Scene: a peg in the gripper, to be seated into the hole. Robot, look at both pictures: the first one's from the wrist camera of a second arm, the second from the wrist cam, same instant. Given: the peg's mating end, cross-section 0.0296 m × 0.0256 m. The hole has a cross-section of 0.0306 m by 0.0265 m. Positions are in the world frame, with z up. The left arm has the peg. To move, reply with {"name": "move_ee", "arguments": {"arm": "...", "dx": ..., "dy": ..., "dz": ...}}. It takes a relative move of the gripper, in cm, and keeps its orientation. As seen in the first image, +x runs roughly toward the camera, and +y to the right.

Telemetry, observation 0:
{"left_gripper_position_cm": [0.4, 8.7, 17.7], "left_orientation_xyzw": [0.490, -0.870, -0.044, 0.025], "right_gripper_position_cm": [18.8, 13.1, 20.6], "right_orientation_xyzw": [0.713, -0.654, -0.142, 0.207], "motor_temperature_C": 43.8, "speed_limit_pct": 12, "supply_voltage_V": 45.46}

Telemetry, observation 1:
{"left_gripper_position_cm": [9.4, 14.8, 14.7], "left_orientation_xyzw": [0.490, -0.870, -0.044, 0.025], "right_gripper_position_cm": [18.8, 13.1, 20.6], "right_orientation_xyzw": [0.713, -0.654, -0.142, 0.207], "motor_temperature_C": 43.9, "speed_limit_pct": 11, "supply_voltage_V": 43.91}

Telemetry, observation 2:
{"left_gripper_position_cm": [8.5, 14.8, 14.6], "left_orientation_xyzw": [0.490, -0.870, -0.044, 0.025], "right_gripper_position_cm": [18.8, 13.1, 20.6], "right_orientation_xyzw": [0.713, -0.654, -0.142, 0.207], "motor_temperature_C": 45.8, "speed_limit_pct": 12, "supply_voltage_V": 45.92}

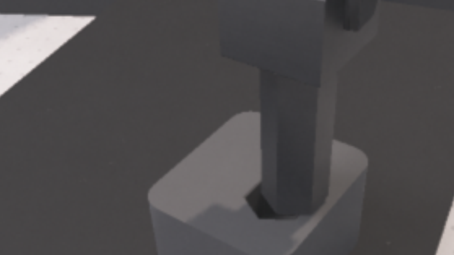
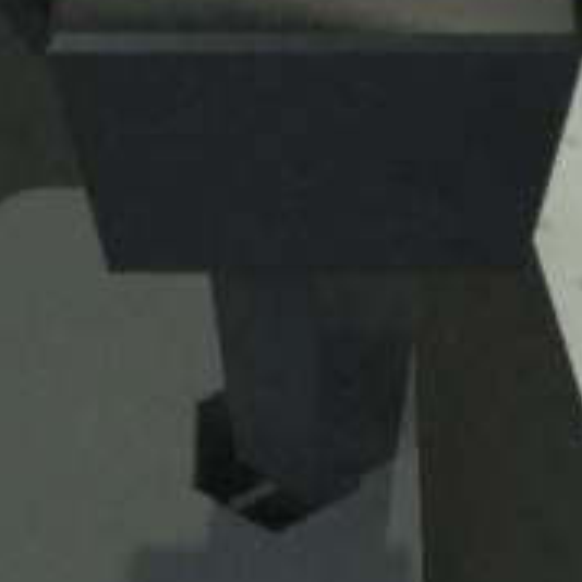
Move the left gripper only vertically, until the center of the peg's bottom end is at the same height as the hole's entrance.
{"name": "move_ee", "arguments": {"arm": "left", "dx": 0.0, "dy": 0.0, "dz": -0.1}}
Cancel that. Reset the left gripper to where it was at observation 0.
{"name": "move_ee", "arguments": {"arm": "left", "dx": -8.1, "dy": -6.1, "dz": 3.1}}
